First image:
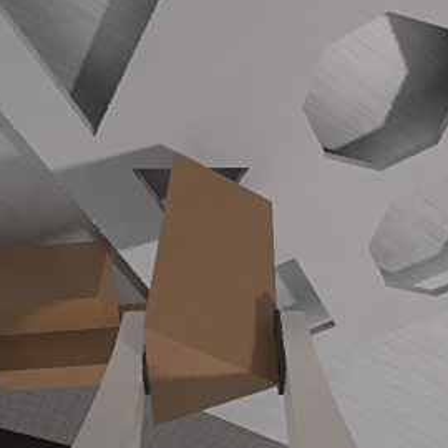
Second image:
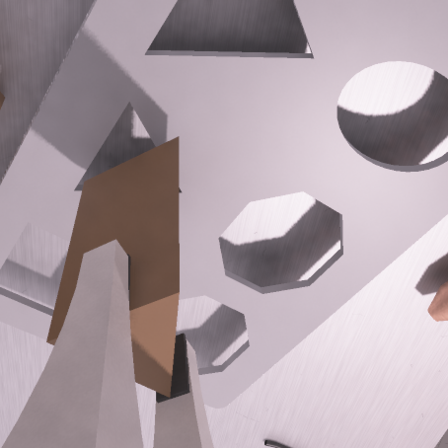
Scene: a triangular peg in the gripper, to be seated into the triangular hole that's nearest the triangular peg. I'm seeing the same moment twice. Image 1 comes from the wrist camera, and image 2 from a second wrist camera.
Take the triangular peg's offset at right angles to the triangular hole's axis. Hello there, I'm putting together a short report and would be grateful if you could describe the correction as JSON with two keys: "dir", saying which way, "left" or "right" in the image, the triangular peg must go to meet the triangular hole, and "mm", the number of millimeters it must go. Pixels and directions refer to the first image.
{"dir": "left", "mm": 6}

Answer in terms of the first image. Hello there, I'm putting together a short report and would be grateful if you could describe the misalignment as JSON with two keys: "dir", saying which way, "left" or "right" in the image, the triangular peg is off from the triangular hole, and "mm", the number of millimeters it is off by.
{"dir": "right", "mm": 6}

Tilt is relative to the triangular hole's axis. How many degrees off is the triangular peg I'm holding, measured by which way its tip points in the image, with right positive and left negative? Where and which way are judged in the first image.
2.5°

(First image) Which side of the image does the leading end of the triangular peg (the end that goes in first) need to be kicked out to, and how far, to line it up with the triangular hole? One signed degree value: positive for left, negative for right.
2.5°

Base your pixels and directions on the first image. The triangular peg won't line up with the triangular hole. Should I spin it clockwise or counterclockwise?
Spin it 30.0° counterclockwise.

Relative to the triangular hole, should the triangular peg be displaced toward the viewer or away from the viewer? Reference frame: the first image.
Away from the viewer

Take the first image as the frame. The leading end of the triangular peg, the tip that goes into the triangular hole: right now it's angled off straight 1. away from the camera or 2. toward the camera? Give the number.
2

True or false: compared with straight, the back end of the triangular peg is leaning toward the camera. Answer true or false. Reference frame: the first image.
false
